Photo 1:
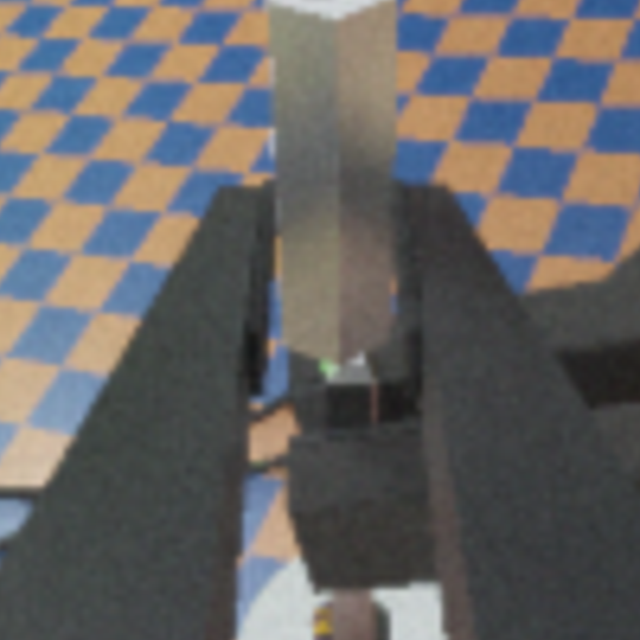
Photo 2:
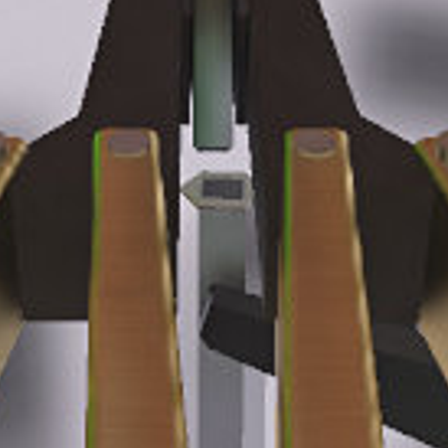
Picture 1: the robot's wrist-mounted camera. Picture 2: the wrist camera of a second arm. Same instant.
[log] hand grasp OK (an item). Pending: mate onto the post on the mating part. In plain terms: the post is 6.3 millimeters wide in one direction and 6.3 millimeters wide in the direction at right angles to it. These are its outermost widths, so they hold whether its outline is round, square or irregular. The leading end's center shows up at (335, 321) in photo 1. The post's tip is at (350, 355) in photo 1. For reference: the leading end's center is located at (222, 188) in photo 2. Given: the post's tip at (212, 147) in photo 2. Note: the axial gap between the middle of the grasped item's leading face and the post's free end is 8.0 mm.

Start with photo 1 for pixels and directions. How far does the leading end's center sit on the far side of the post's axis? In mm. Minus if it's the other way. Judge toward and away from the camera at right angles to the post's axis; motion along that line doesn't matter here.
-1.8
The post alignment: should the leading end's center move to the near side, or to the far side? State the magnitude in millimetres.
far side, 1.8 mm
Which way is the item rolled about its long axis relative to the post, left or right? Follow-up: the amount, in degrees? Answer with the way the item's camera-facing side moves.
right, 3°
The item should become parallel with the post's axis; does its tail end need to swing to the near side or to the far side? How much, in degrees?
0°
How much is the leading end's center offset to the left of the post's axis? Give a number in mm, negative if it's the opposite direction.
1.8
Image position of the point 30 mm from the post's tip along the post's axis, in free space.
(349, 172)
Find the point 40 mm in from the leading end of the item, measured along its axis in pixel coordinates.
(331, 52)
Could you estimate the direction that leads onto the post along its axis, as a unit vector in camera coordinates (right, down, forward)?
[0.02, 0.81, 0.58]
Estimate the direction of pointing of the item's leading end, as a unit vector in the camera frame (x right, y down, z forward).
[0.02, 0.81, 0.58]
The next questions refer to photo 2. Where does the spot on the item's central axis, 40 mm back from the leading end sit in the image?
(221, 407)
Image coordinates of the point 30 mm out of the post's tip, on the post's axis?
(211, 318)
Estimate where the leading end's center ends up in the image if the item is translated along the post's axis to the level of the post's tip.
(223, 142)
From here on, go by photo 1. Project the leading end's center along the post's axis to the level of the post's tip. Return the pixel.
(335, 366)
